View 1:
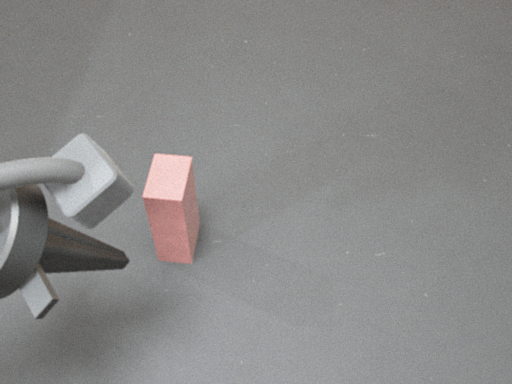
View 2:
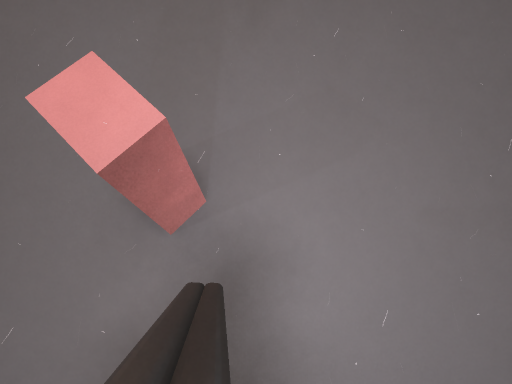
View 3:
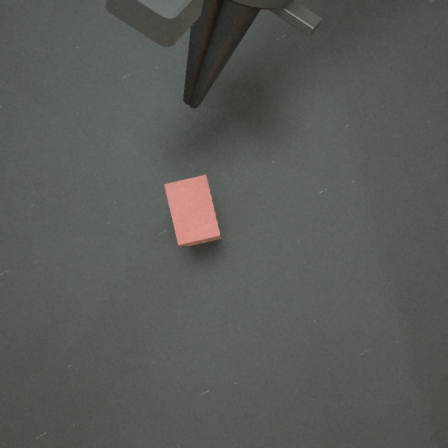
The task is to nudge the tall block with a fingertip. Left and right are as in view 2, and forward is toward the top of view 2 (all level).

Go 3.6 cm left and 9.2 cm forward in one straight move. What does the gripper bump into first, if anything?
The tall block
